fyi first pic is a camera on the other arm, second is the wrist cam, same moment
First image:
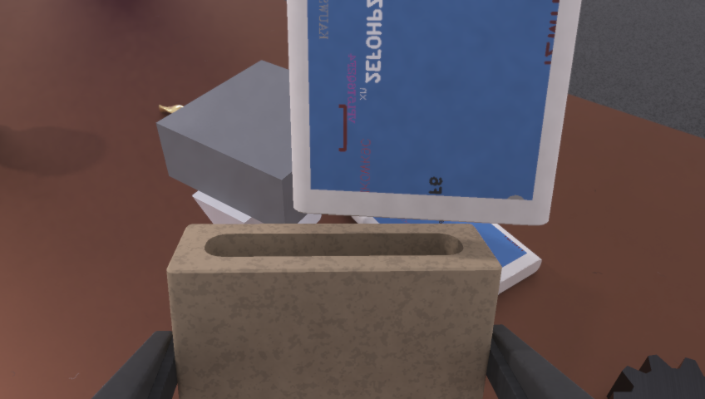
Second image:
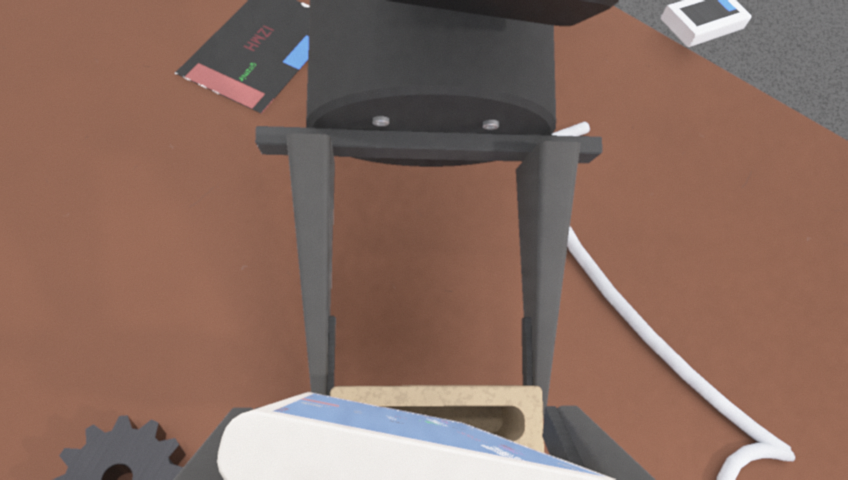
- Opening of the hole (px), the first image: x=336, y=244
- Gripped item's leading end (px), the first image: x=418, y=211
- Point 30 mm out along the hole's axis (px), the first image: x=340, y=88
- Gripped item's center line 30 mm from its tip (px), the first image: x=427, y=49
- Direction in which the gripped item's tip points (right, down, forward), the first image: [-0.01, 0.93, 0.37]
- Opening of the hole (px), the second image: x=438, y=424
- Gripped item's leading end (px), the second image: x=383, y=422
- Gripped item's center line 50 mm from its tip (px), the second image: x=397, y=438
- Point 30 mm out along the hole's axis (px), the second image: x=451, y=432
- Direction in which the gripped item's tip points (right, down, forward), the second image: [-0.12, 0.20, 0.97]
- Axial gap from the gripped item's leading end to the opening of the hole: 7.2 mm
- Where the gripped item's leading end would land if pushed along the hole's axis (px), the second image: x=383, y=421
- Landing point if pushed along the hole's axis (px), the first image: x=415, y=245

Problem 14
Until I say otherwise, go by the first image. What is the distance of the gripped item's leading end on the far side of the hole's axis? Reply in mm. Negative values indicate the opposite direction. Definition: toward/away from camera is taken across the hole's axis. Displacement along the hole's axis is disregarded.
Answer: 1.4

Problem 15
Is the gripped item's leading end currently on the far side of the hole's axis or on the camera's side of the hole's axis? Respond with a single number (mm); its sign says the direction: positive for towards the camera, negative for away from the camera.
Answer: -1.4

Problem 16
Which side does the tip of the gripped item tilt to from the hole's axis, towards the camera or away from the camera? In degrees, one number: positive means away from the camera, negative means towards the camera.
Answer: 0

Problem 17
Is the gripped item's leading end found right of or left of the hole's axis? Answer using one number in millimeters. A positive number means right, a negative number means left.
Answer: 15.3

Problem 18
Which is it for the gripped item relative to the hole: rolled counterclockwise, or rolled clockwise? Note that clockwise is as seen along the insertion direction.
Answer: Clockwise

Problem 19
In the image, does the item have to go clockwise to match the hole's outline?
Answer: No.

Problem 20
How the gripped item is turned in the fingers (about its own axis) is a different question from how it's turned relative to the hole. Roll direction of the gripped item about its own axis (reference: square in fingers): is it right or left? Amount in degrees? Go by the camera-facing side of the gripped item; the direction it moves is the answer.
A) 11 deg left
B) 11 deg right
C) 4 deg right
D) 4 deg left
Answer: A
